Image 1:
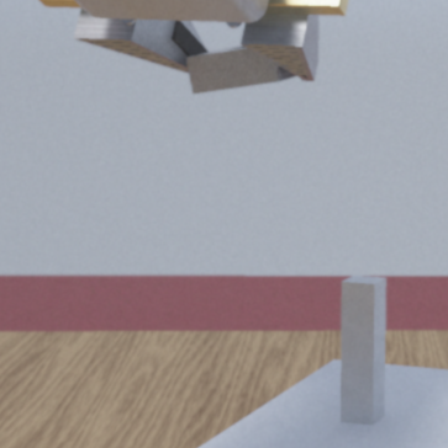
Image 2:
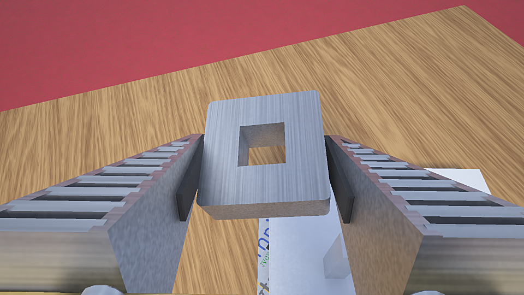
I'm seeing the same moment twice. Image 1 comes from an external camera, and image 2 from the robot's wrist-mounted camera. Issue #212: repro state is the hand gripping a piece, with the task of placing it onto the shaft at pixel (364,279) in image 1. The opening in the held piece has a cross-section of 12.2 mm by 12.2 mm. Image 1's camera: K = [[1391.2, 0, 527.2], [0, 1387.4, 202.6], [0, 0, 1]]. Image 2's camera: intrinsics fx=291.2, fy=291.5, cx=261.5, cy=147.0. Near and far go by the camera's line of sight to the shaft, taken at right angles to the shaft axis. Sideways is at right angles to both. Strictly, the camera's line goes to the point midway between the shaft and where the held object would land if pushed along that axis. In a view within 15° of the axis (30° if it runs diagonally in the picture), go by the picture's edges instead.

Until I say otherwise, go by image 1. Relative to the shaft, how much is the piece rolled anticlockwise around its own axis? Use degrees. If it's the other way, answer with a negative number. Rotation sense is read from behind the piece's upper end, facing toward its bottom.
0.0
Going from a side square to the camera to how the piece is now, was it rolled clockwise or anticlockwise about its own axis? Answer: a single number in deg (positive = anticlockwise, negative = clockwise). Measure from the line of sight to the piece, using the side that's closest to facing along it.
-25.0
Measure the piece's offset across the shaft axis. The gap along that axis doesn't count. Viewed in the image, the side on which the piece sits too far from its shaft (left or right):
Left
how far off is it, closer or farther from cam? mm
farther, 19.3 mm
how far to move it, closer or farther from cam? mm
closer, 19.3 mm
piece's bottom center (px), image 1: (256, 81)
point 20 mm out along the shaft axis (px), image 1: (364, 220)
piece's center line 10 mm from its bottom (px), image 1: (250, 52)
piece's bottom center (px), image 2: (268, 164)
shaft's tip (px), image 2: (353, 245)
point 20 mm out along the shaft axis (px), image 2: (366, 230)
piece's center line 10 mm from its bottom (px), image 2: (262, 147)
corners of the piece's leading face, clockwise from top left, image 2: (220, 124), (319, 115), (330, 215), (211, 220)
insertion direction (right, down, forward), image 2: [0.00, 0.57, 0.82]
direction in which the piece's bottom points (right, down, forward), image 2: [0.18, 0.50, 0.85]
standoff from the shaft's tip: 63.7 mm
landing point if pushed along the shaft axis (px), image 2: (266, 234)
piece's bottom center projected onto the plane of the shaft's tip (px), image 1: (256, 268)
